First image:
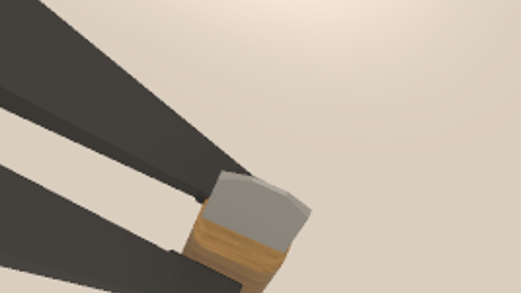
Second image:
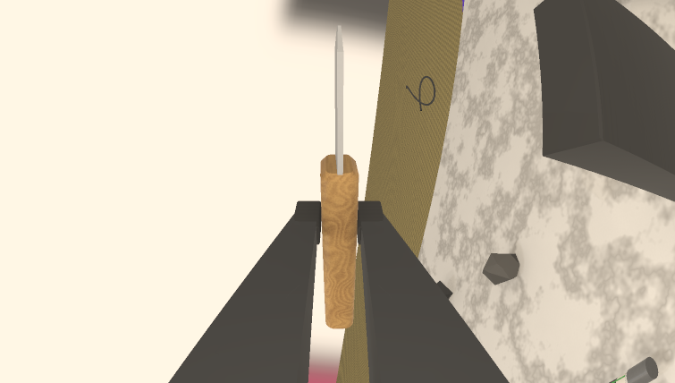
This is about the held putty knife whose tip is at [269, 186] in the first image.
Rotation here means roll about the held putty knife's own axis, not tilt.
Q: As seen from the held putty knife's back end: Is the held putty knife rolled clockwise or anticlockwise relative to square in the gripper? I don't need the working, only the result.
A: clockwise

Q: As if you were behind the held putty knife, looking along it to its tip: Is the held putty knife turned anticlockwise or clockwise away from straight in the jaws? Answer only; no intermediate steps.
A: clockwise

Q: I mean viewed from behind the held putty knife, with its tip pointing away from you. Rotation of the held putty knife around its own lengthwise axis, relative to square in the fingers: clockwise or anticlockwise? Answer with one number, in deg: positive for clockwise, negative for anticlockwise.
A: 3
